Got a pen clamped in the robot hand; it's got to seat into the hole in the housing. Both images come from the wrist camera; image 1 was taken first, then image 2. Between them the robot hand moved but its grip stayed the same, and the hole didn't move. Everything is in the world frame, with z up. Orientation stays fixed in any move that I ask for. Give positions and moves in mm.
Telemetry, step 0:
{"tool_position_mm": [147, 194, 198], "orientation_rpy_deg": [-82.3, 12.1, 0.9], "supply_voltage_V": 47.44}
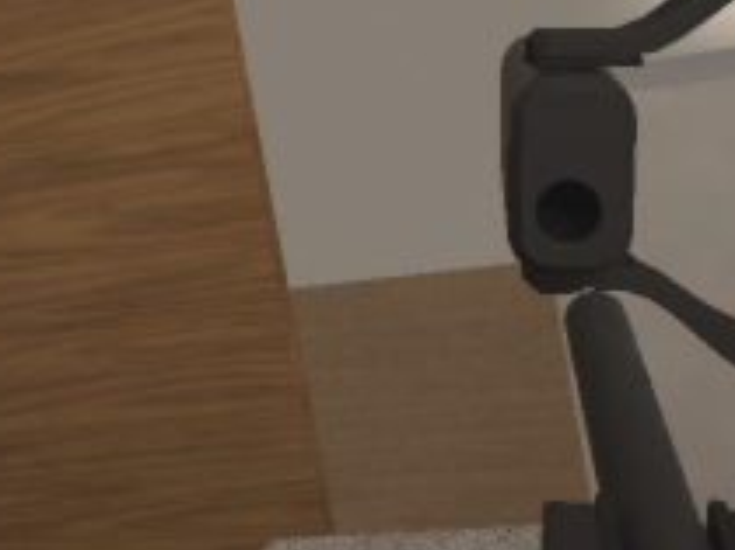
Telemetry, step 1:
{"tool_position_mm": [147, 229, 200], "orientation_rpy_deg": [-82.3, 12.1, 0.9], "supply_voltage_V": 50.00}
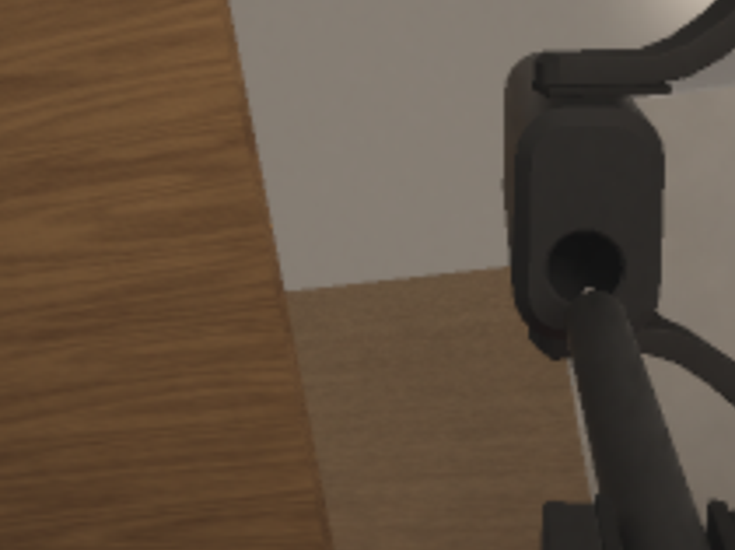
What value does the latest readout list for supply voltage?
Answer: 50.00 V
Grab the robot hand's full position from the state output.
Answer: [147, 229, 200]
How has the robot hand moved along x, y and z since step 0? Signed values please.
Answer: [0, 35, 2]
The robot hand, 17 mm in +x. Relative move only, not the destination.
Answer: [17, 0, 0]
